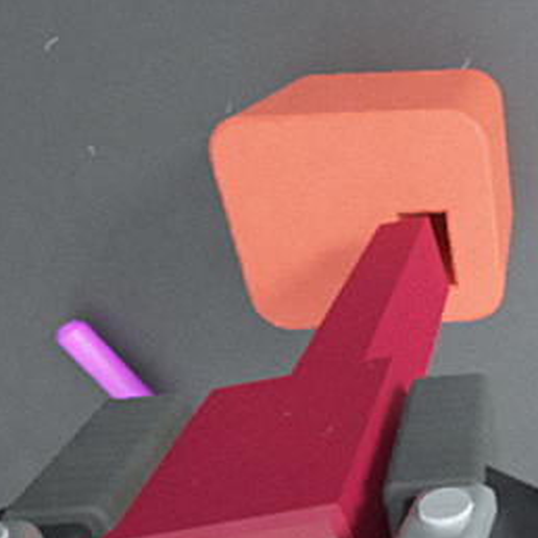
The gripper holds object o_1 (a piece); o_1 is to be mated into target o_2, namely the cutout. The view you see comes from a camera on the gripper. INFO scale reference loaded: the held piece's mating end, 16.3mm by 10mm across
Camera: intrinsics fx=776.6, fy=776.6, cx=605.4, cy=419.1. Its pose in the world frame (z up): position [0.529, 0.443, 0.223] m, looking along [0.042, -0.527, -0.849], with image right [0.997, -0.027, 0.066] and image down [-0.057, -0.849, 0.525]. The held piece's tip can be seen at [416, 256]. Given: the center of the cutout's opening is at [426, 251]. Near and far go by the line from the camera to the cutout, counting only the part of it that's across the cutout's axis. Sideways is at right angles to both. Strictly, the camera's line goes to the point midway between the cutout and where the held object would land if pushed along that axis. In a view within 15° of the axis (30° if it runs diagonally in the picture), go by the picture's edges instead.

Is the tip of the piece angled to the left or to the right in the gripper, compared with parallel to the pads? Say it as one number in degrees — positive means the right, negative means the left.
2
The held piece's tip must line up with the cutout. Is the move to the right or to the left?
right
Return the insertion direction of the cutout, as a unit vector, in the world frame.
[0.00, 0.00, -1.00]
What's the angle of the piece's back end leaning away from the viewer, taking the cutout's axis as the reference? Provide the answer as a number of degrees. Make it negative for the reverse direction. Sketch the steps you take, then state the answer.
Tip at [416, 256]
50 mm back along its center line: [367, 371]
If it were straight, that would be at [369, 369]
The difference has a component of 2.7 px away from the viewer
At about 5.64 px/mm, that's 2.7 / 5.64 = 0.5 mm
Its back end leans asin(0.5 / 50) = 1° that way, so its tip points toward the viewer
So: 1
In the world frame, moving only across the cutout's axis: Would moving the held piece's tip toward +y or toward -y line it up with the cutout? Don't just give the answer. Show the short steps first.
Move to the right ≈ 1.6 mm, along [0.88, -0.47, 0.00]
Move away from the viewer ≈ 1.7 mm, along [-0.47, -0.88, 0.00]
y: 1.6 × -0.47 + 1.7 × -0.88 = -2.2 mm
So: -y
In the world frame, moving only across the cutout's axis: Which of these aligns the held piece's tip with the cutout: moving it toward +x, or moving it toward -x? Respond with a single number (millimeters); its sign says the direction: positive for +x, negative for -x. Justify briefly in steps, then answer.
Move to the right ≈ 1.6 mm, along [0.88, -0.47, 0.00]
Move away from the viewer ≈ 1.7 mm, along [-0.47, -0.88, 0.00]
x: 1.6 × 0.88 + 1.7 × -0.47 = 0.6 mm
So: 0.6
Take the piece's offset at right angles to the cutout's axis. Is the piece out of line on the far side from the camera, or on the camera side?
On the camera side, 1.7 mm.
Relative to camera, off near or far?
Near
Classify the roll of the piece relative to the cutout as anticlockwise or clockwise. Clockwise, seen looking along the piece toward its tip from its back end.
anticlockwise
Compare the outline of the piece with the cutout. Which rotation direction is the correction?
Clockwise
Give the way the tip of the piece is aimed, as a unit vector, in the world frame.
[0.01, 0.01, -1.00]
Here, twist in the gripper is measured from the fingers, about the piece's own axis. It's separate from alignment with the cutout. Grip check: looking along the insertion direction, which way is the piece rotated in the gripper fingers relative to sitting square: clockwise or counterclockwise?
Counterclockwise
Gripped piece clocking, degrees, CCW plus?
+8°
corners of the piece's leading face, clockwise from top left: [386, 226], [424, 219], [444, 284], [407, 291]
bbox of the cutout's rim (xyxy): [395, 211, 455, 288]
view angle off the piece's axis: 22 degrees
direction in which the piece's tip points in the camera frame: [-0.06, -0.53, 0.85]
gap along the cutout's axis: 9.2 mm
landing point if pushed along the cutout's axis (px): [422, 241]
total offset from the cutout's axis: 2.3 mm
